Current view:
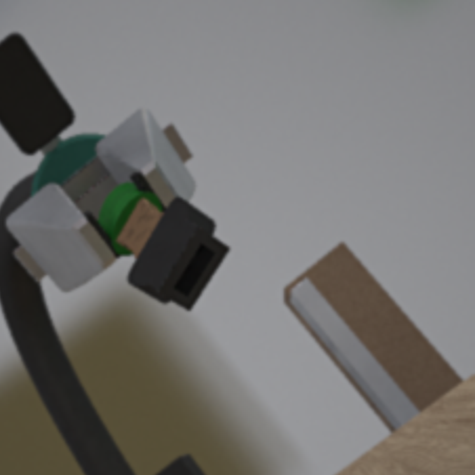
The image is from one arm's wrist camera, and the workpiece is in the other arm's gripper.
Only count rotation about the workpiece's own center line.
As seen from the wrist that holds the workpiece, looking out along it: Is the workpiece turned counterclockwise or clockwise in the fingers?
Clockwise

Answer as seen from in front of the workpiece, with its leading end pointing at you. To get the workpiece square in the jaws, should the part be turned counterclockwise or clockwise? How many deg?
Clockwise, 21 degrees

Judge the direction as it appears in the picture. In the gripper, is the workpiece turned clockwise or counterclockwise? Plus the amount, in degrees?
Counterclockwise, 21 degrees

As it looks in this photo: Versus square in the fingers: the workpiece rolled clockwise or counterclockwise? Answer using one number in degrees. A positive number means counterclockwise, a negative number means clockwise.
21
